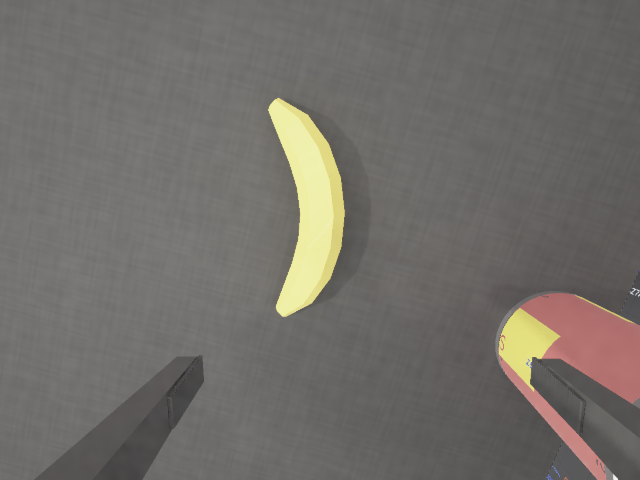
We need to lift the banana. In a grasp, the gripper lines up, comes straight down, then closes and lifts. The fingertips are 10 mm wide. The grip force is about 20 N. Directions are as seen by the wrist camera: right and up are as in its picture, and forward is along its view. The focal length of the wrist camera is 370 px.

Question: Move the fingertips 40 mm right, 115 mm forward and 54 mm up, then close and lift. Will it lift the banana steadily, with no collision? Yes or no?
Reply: No

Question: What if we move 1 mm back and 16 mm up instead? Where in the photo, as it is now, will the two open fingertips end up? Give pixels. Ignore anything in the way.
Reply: (202, 322) and (533, 323)

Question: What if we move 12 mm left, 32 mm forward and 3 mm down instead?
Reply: (199, 349) and (458, 350)

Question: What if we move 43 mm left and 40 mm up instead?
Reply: (76, 249) and (399, 247)

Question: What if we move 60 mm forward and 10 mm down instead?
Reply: (240, 347) and (461, 348)
